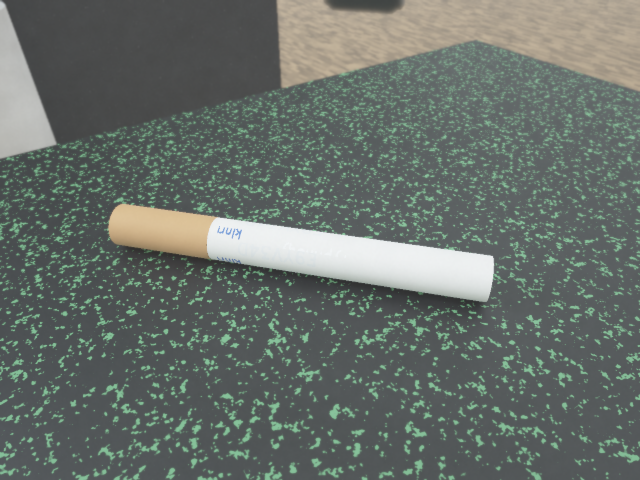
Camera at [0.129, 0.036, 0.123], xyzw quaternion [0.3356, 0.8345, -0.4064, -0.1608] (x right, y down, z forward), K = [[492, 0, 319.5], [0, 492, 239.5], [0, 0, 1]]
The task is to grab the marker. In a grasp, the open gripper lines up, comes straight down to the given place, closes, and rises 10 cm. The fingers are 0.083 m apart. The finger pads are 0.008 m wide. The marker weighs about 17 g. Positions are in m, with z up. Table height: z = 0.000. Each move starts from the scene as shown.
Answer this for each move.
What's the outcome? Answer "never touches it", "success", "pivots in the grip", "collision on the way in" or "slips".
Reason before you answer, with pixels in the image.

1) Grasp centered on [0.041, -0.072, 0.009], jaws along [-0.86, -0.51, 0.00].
Open fingertips: [247, 335] and [321, 191]
Their height above the table: 0.009 m
Way in: clear.
The fingers overlap it by 0.007 m from their tips.
Width at the pads: 0.015 m
Once gripped, the pads press on it about 5° from head-on.
Weight: about 17 g
Center of mass: [291, 249], 0.001 m horizontally from the middle of where it's gripped
The pads can hold that.
Answer: success

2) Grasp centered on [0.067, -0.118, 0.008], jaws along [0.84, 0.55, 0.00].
Open fingertips: [103, 302] and [206, 175]
Their height above the table: 0.008 m
Way in: clear.
The fingers overlap it by 0.009 m from their tips.
Width at the pads: 0.015 m
Once gripped, the pads press on it head-on.
Weight: about 17 g
Center of mass: [291, 249], 0.053 m horizontally from the middle of where it's gripped
The pads can hold that.
Answer: success

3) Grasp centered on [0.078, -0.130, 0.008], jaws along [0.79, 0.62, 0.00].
Open fingertips: [65, 301] and [163, 173]
Their height above the table: 0.008 m
Way in: clear.
The fingers overlap it by 0.009 m from their tips.
Width at the pads: 0.015 m
Once gripped, the pads press on it head-on.
Weight: about 17 g
Center of mass: [291, 249], 0.068 m horizontally from the middle of where it's gripped
The pads can hold that.
Answer: success

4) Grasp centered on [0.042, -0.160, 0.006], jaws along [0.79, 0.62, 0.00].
Open fingertips: [127, 222] and [196, 132]
Their height above the table: 0.006 m
Way in: a finger hits the marker at [118, 207].
Answer: collision on the way in

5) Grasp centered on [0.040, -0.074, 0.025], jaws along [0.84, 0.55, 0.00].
Open fingertips: [246, 291] and [315, 154]
Their height above the table: 0.025 m
Way in: clear.
Between the pads: nothing. They close 0.009 m short of it.
Answer: never touches it

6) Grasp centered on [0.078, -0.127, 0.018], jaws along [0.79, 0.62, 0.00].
Open fingertips: [58, 282] and [162, 154]
Their height above the table: 0.018 m
Way in: clear.
Between the pads: nothing. They close 0.002 m short of it.
Answer: never touches it
